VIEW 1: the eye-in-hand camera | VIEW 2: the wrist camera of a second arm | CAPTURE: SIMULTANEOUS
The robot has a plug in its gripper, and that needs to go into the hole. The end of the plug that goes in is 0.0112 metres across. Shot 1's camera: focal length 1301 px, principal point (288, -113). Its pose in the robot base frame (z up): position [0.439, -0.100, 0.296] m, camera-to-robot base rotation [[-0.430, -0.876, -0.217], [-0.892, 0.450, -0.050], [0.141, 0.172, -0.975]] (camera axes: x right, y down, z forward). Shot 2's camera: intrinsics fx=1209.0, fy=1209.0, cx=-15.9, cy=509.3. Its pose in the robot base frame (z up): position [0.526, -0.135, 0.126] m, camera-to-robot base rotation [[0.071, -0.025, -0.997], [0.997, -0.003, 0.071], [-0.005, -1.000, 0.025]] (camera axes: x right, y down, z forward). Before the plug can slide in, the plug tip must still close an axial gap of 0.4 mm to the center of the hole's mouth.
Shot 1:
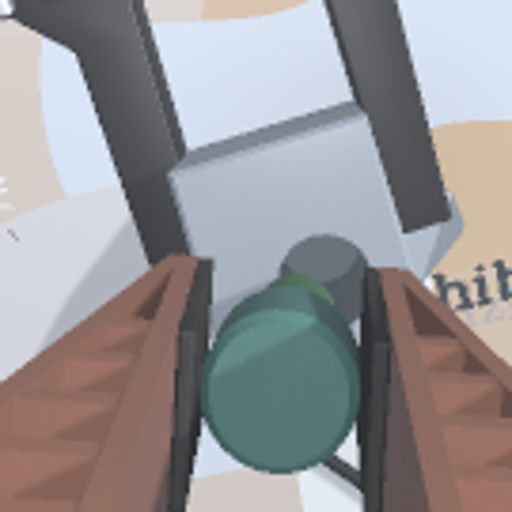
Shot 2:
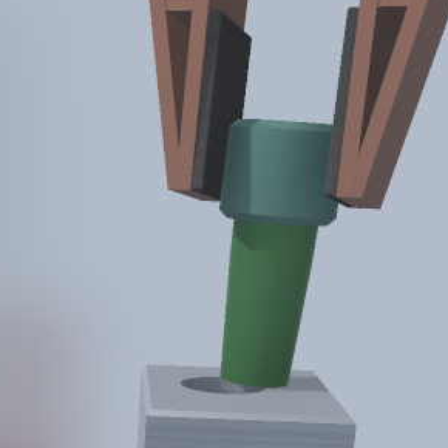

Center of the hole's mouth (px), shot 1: (325, 282)
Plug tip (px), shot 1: (295, 312)
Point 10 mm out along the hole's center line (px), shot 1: (327, 298)
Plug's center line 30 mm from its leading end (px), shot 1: (281, 379)
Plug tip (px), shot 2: (253, 380)
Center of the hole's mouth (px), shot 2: (223, 385)
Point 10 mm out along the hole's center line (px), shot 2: (228, 313)
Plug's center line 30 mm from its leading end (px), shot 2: (284, 161)
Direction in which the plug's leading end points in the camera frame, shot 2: [-0.07, 0.95, 0.30]
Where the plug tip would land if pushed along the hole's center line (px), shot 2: (253, 383)
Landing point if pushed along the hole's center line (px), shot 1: (295, 312)
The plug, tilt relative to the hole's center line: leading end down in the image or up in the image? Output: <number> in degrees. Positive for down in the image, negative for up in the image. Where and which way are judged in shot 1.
-1
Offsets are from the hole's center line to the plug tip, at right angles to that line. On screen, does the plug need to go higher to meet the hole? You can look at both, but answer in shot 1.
Yes
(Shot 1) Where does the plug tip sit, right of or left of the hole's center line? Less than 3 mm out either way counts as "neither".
Left
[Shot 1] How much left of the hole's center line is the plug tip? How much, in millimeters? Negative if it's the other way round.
4
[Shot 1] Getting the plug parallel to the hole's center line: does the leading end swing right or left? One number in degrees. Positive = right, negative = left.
-3
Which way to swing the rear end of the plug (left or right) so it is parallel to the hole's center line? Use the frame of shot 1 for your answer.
Right
